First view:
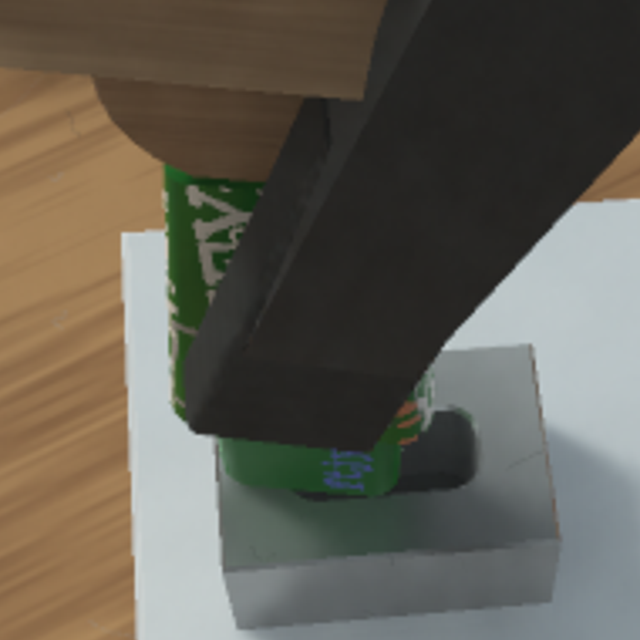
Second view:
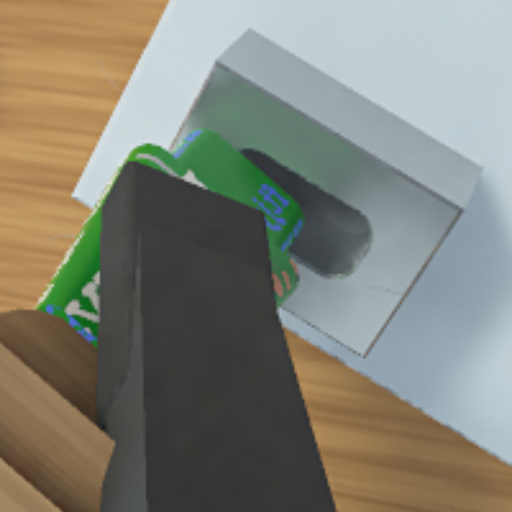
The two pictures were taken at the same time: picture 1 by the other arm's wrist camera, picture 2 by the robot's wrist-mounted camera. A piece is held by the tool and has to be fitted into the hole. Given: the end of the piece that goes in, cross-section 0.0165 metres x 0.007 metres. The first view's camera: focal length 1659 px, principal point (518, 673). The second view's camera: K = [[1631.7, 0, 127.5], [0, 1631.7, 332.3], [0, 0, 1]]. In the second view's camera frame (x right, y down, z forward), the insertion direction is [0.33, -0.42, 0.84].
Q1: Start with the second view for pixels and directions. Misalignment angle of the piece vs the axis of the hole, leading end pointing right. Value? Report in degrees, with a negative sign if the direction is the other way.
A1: 1
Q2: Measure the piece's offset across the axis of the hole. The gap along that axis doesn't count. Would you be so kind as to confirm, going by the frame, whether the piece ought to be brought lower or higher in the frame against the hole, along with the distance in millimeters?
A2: Lower, 2.5 mm
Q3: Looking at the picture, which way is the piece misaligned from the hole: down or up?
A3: Up
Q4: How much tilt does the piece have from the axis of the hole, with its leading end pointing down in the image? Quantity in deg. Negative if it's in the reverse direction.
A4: -1
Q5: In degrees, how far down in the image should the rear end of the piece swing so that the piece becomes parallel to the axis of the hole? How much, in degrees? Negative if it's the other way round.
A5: -1
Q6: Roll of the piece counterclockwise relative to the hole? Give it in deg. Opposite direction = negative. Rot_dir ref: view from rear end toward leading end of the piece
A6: -11
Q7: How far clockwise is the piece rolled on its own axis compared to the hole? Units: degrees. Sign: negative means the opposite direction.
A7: 11
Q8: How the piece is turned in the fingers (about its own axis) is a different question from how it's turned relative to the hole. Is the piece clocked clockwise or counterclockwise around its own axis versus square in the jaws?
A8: Clockwise
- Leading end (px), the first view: (313, 459)
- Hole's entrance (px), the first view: (382, 452)
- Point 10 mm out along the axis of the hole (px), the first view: (379, 396)
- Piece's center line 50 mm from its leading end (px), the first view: (263, 107)
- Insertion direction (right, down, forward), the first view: [-0.05, 0.37, 0.93]
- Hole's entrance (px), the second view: (291, 214)
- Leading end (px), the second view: (239, 187)
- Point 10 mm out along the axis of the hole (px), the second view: (268, 248)
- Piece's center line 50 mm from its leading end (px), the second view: (70, 397)
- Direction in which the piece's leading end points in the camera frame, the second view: [0.35, -0.44, 0.83]
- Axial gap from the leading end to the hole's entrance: 0.3 mm
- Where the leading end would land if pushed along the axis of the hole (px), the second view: (240, 186)
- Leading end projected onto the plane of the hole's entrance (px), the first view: (313, 460)
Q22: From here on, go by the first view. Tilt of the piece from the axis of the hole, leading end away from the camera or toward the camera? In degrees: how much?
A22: Away, 2°
